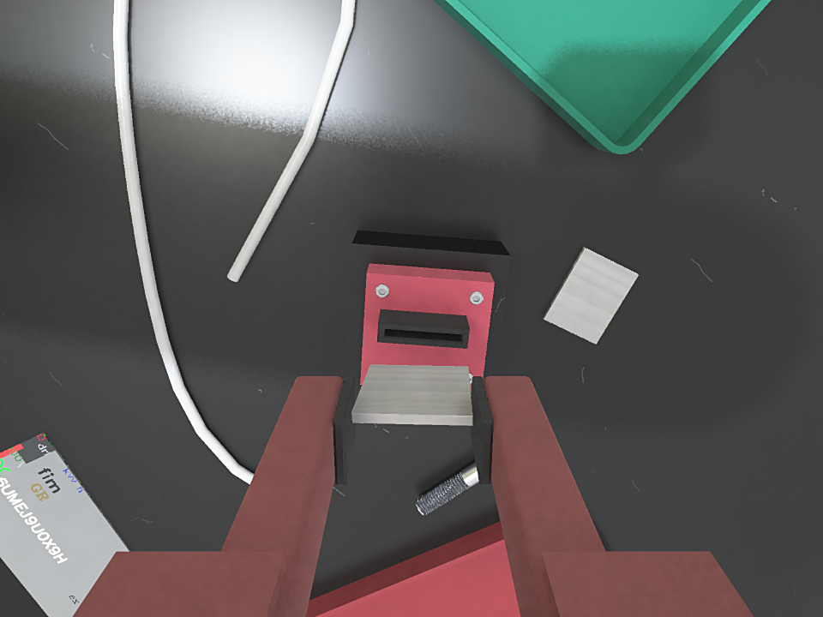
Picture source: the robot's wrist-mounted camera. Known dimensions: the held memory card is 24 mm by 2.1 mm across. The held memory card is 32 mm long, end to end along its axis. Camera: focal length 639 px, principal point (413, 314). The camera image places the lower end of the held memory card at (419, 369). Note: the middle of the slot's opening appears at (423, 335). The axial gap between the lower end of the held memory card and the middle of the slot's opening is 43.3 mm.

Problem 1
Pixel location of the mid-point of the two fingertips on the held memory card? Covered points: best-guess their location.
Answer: (413, 404)

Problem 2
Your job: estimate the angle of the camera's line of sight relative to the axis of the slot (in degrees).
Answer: 20°

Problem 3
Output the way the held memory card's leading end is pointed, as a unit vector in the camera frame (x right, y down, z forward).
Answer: [0.05, -0.23, 0.97]

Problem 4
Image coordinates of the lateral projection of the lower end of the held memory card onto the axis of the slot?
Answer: (425, 394)

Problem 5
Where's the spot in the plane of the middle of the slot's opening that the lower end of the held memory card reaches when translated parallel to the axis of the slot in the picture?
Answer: (417, 315)

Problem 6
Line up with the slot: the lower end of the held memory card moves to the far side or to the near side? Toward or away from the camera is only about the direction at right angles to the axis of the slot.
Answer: Far side

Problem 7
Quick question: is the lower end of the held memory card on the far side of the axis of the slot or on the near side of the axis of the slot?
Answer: Near side

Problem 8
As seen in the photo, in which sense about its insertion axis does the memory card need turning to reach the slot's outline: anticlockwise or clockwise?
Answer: clockwise

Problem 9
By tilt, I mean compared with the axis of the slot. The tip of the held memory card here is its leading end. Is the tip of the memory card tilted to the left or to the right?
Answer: The tip is tilted to the right.

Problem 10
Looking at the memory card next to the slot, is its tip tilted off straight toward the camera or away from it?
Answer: Its tip is tilted off away from the camera.
